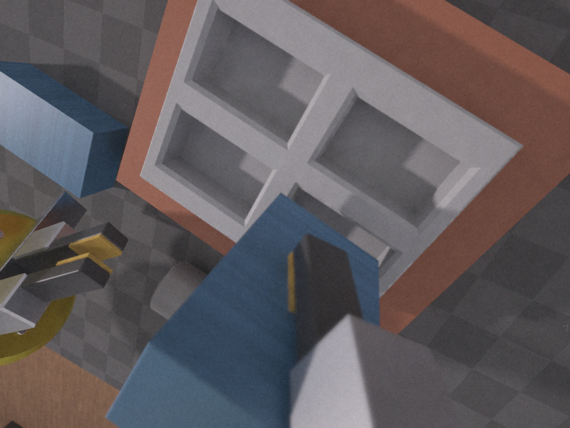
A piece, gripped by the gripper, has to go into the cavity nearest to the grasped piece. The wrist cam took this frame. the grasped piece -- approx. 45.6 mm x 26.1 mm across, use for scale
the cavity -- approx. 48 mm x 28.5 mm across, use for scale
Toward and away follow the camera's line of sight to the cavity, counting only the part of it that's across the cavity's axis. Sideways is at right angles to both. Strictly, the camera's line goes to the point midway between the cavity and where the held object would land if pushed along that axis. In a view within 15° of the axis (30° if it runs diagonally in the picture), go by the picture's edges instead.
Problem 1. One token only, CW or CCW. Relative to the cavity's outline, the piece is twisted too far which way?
CW
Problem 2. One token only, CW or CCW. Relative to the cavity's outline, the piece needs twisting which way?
CCW
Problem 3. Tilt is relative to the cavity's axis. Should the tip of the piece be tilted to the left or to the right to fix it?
The tip should be tilted to the right.
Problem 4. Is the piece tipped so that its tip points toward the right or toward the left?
Its tip points toward the left.
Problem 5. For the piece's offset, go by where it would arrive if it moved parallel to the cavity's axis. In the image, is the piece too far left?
Yes
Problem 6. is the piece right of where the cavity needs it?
no
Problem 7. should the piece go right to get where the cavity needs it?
yes
